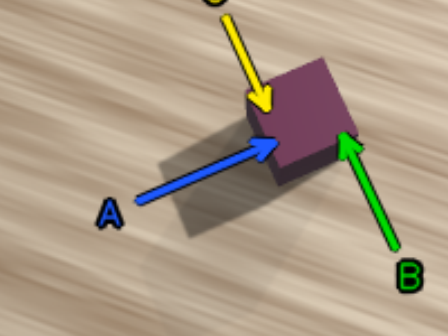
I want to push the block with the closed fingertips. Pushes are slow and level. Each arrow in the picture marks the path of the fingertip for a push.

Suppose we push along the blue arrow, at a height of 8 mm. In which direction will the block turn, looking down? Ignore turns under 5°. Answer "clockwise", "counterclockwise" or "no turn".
no turn

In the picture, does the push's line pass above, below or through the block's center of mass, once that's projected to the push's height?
Through it

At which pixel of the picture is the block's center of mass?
[299, 124]

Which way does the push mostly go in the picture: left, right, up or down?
right

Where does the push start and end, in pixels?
From [139, 200] to [273, 142]
